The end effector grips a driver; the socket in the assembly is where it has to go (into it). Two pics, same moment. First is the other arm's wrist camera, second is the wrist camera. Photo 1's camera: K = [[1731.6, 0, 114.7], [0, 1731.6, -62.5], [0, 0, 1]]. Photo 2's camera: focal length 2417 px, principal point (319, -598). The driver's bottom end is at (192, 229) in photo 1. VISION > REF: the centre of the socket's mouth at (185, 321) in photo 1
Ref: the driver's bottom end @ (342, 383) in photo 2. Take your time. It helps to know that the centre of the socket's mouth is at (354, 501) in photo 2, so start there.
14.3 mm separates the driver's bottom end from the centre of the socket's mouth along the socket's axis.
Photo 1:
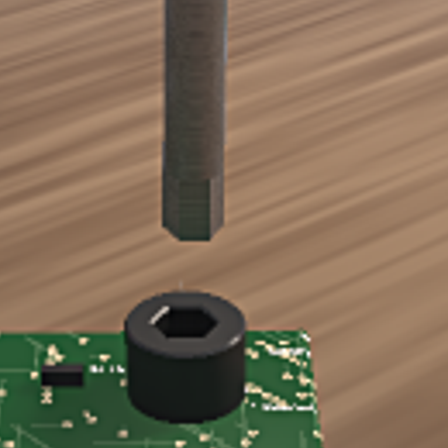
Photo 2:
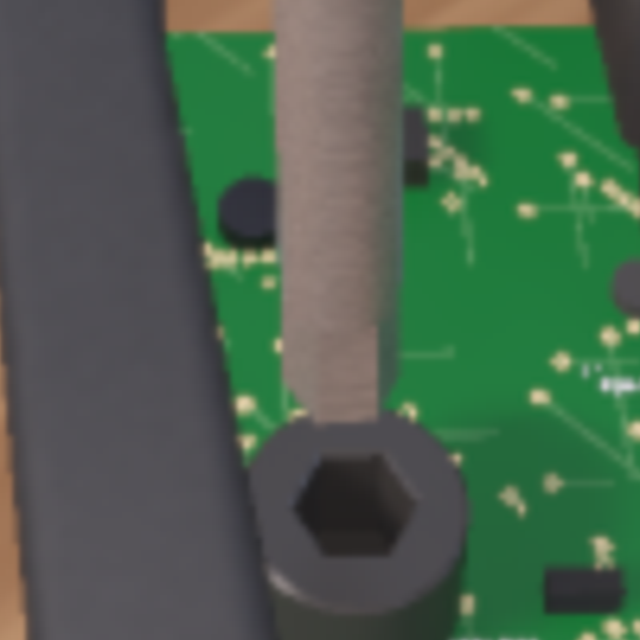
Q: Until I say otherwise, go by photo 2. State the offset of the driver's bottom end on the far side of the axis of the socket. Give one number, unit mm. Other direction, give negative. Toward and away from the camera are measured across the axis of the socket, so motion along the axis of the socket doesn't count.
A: -0.3

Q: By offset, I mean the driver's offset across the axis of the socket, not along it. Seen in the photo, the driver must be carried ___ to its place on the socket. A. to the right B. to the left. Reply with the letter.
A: A

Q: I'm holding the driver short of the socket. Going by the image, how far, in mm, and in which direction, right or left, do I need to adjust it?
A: 1.3 mm, right

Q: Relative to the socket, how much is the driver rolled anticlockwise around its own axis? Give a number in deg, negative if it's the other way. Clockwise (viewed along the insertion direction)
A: 3

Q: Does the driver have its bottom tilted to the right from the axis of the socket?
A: Yes

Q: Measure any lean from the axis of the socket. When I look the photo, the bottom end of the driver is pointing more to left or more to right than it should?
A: right

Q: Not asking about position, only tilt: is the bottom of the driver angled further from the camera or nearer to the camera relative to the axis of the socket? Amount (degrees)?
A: Nearer, 3°

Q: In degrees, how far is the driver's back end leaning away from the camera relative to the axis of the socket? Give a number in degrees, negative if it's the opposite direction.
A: 3
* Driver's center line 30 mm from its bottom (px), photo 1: (195, 31)
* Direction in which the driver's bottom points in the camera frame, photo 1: [0.01, 0.92, 0.39]
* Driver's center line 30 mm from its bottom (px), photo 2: (338, 69)
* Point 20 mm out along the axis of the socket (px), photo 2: (362, 329)
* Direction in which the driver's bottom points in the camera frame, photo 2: [0.01, 0.87, 0.49]
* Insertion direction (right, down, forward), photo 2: [-0.02, 0.84, 0.54]
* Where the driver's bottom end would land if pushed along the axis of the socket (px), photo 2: (337, 504)
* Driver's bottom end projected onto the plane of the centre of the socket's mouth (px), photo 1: (194, 320)
